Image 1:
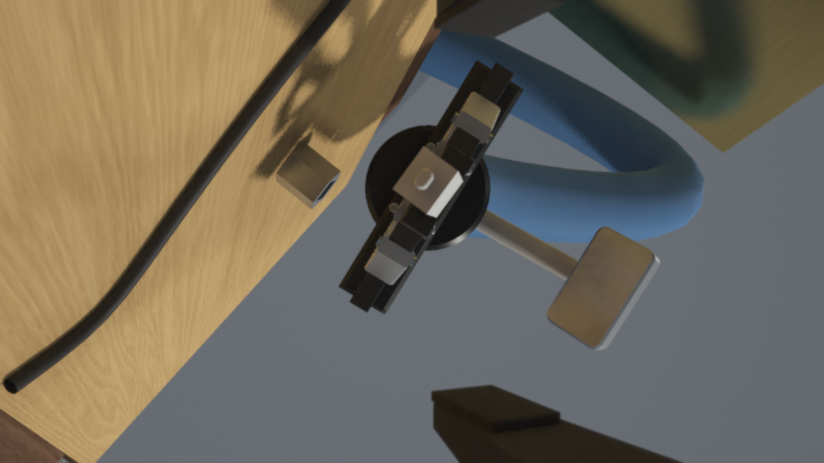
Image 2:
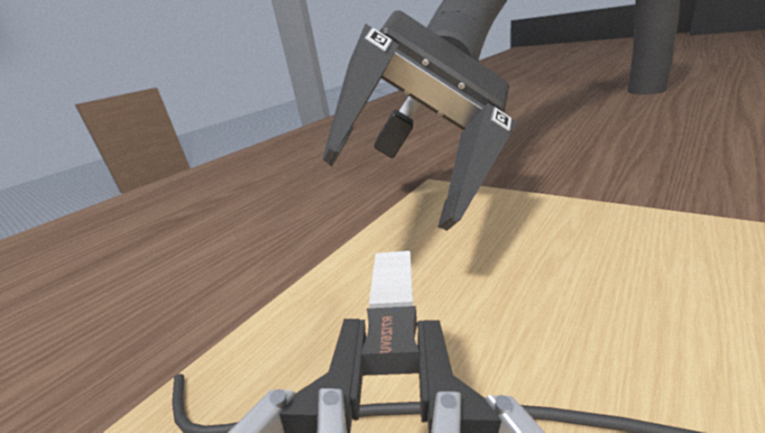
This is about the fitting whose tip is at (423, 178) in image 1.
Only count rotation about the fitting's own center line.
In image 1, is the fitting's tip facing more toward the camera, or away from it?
toward
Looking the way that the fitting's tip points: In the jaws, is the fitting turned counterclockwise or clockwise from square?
counterclockwise
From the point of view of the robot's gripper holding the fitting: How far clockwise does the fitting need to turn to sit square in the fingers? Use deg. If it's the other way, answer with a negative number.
5
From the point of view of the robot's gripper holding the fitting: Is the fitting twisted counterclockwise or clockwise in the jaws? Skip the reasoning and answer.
counterclockwise
